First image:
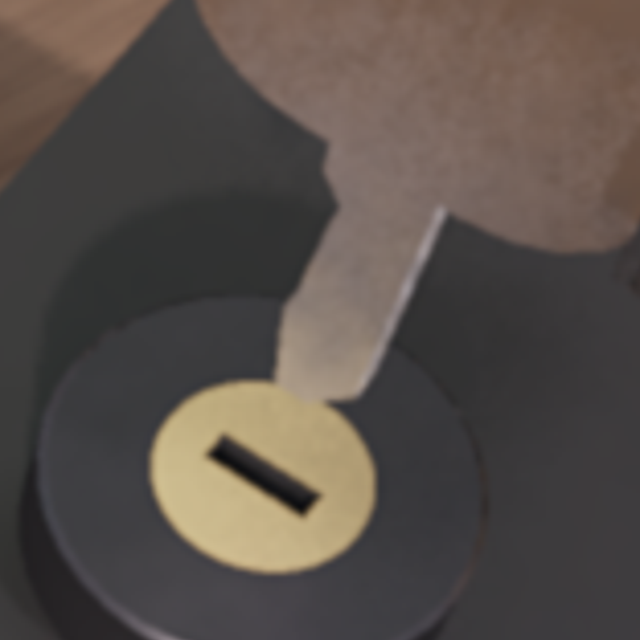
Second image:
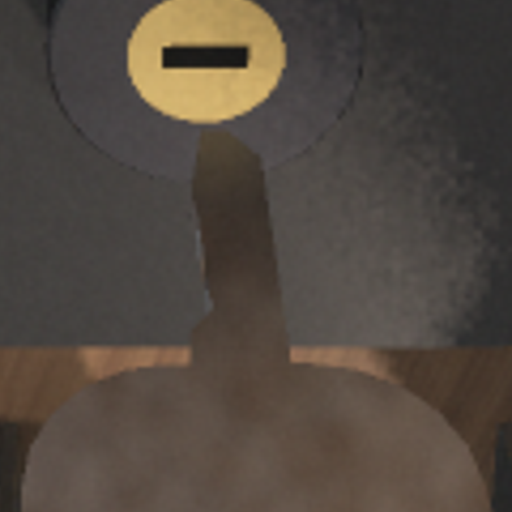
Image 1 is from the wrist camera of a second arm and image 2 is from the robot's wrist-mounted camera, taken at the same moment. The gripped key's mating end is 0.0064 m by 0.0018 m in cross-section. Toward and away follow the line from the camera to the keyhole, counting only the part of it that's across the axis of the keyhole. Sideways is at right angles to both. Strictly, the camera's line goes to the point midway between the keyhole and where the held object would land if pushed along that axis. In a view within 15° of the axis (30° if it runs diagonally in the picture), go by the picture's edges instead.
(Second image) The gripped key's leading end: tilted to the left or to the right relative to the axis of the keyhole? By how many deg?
0 degrees
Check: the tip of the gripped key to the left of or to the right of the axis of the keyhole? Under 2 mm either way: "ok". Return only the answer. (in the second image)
ok
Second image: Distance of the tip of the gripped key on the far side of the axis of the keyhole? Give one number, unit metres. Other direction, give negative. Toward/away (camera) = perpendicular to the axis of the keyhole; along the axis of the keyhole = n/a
-0.0001
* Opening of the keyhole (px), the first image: (262, 475)
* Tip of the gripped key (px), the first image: (300, 382)
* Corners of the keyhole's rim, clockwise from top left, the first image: (222, 431), (324, 495), (303, 520), (201, 456)
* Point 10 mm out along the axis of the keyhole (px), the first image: (300, 385)
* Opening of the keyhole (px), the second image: (205, 56)
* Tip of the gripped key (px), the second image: (213, 140)
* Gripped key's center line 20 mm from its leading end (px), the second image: (236, 353)
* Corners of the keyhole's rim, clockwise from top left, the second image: (163, 45), (249, 45), (248, 68), (162, 68)
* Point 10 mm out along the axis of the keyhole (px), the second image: (214, 141)
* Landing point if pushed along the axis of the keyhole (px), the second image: (204, 55)
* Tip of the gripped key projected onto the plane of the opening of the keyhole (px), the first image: (262, 473)
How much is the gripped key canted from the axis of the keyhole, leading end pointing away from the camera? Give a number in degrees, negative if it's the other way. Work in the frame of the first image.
0
